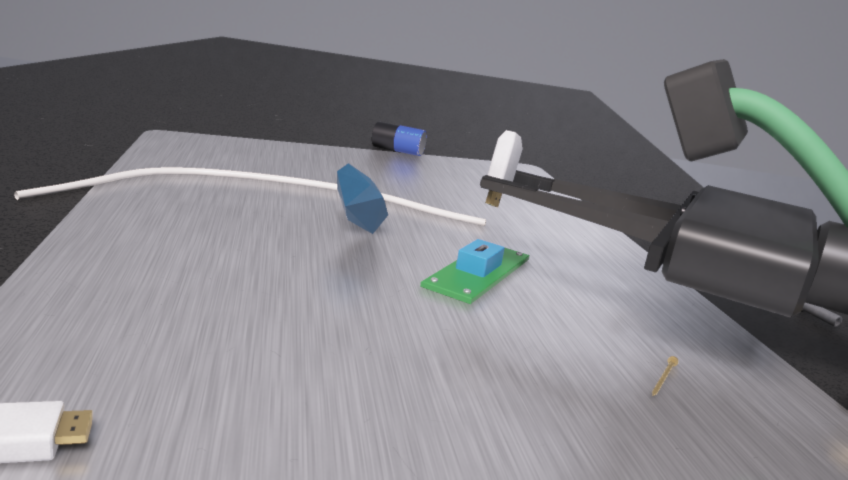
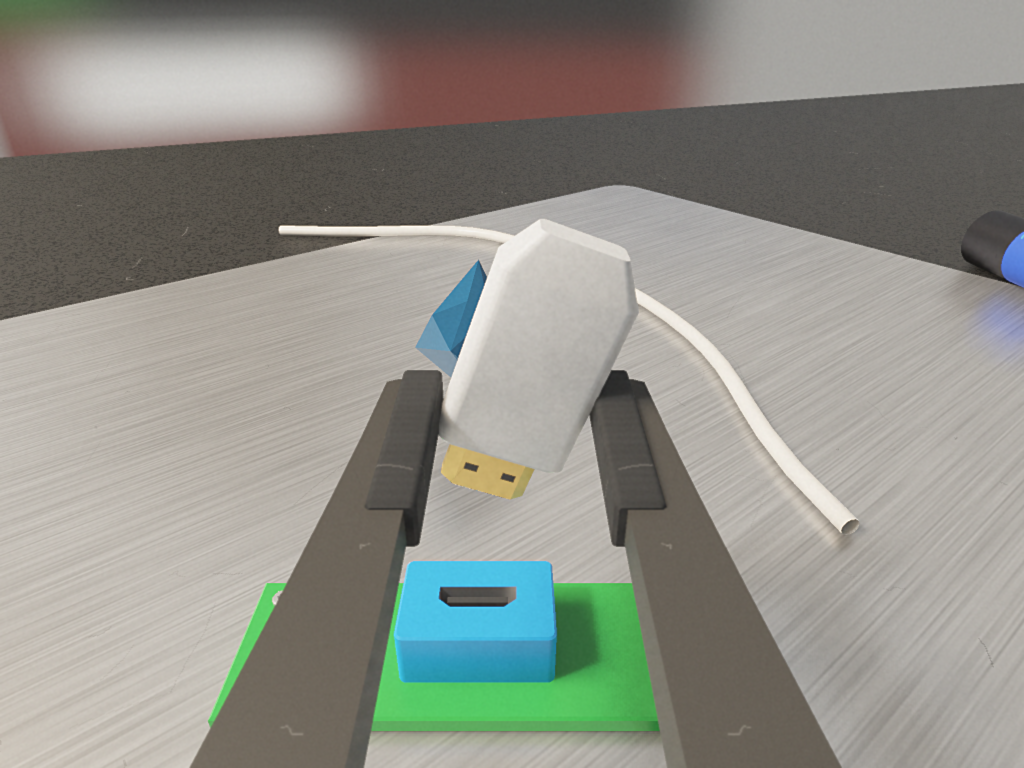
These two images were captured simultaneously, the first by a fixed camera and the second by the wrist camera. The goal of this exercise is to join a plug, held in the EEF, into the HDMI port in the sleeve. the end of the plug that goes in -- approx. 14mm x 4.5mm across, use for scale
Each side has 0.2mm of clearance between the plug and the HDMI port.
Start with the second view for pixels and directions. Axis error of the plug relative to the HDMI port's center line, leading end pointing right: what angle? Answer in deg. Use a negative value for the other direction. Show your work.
Leading end at [481, 483]
30 mm back along its center line: [548, 326]
If it were straight, that would be at [476, 316]
The difference has a component of 71.4 px right
At about 7.0 px/mm, that's 71.4 / 7.0 = 10.2 mm
Its rear end leans asin(10.2 / 30) = 20° that way, so its leading end points left
Final answer: -20

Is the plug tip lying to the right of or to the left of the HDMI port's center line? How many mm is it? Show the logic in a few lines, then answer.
Leading end at [481, 483], HDMI port at [477, 596]
Gap along the axis ≈ 27.0 mm
Pushed straight in, it lands at [485, 600]
Its miss has a component of 7.6 px right
Scale that way ≈ 5.44 px/mm
Offset = 7.6 / 5.44 = 1.4 mm
Final answer: Right, 1.4 mm

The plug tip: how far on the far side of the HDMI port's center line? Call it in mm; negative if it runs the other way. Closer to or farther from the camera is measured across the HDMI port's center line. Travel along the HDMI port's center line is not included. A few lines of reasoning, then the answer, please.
The second view: leading end at [481, 483], HDMI port at [477, 596]
The first view: leading end at [492, 205], HDMI port at [482, 248]
Let g be the gap along the axis, d the offset away from the second view's camera, and s the offset to the right in the second view
s ≈ 1.4 mm
In the second view it looks 17.5 mm out along the axis: 0.68 g + 0.73 d - 0.01 s = 17.5
In the first view it looks 1.5 mm across the axis (right is positive): -0.96 d + 0.29 s = 1.5
Solving: g = 27.0 mm, d = -1.1 mm
Final answer: -1.1
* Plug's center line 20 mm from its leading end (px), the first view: [501, 172]
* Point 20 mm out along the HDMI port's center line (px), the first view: [487, 216]
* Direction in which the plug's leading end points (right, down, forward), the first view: [-0.28, 0.96, 0.03]
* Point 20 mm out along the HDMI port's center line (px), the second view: [474, 512]
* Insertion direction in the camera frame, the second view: [0.00, 0.87, 0.50]
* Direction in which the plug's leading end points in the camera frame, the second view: [-0.34, 0.82, 0.46]
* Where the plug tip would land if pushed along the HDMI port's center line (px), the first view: [484, 248]

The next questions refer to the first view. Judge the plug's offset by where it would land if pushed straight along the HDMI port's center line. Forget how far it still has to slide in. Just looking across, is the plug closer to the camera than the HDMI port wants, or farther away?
farther away
